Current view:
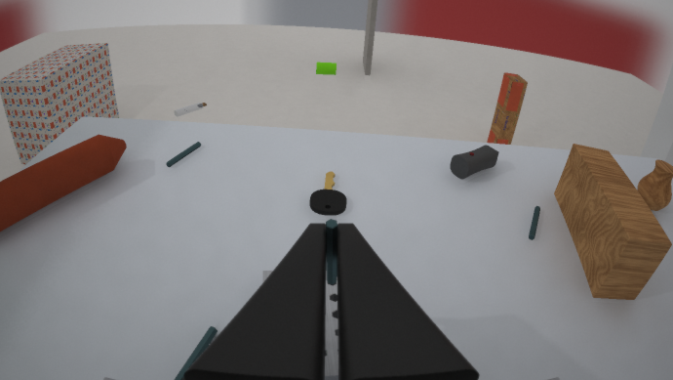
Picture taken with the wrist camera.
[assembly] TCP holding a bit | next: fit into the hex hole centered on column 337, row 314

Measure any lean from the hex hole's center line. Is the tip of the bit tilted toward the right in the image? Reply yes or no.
yes
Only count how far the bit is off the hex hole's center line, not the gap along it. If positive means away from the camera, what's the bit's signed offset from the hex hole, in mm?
+1 mm
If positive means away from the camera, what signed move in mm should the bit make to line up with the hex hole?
-1 mm
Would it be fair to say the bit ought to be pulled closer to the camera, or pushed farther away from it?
pulled
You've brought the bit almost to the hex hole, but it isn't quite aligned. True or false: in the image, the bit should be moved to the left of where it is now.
False
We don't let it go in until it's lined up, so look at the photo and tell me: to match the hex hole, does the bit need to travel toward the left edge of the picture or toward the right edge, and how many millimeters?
Toward the right edge, 4 mm
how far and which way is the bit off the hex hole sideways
4 mm left
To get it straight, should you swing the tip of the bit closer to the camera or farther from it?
closer
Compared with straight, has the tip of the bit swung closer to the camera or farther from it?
farther
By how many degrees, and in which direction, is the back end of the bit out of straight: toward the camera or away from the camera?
10°, toward the camera
